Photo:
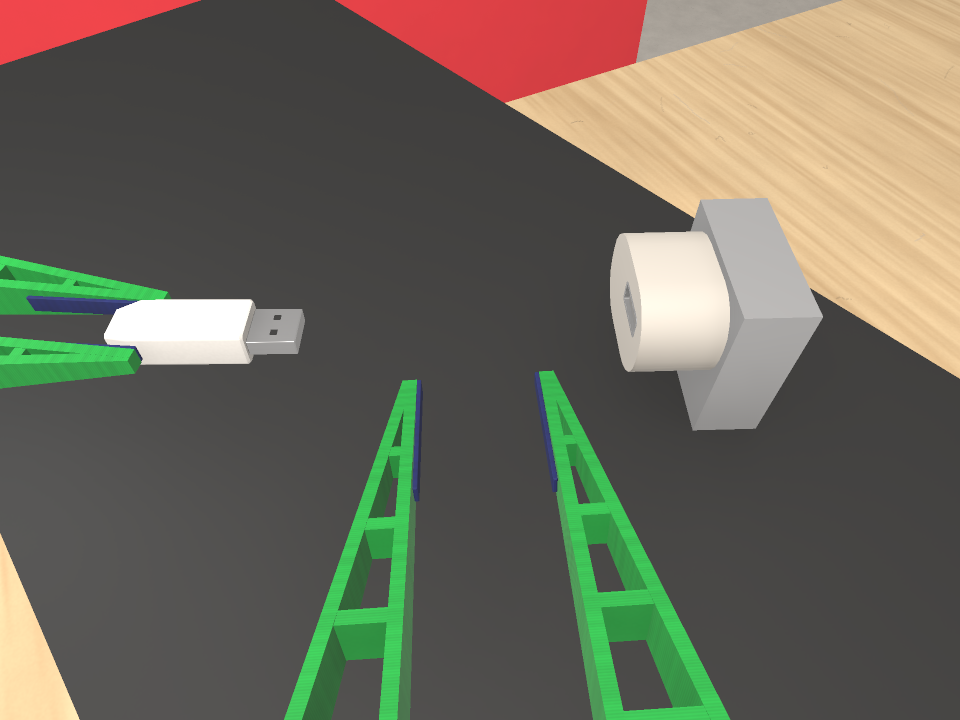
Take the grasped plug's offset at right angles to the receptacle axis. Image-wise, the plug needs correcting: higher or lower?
Higher
